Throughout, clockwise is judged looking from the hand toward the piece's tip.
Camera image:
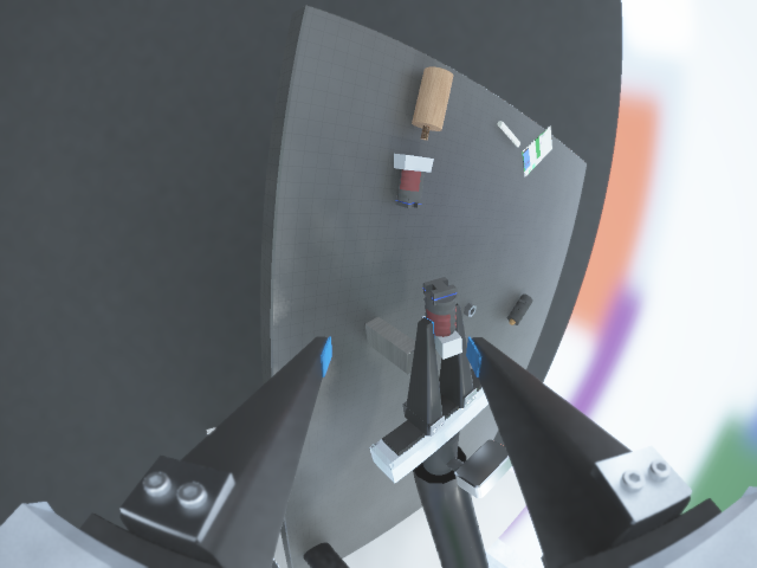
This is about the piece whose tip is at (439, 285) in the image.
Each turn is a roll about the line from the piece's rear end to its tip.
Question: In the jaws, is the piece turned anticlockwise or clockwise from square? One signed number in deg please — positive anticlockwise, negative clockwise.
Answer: +20
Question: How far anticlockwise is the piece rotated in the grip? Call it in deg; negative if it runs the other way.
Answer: +20
